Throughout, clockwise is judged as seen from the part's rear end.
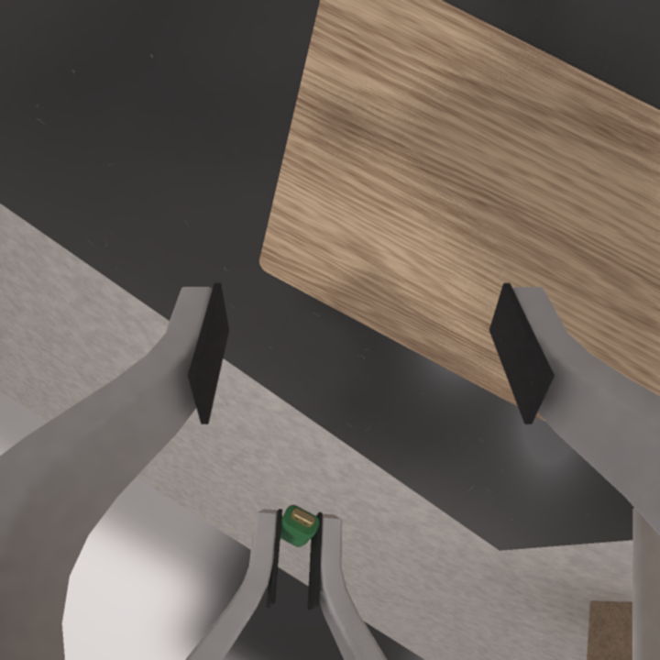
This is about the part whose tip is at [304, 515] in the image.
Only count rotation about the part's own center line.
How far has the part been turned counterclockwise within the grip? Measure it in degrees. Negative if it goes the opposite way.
+22

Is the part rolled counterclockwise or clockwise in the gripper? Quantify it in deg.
Counterclockwise, 22 degrees
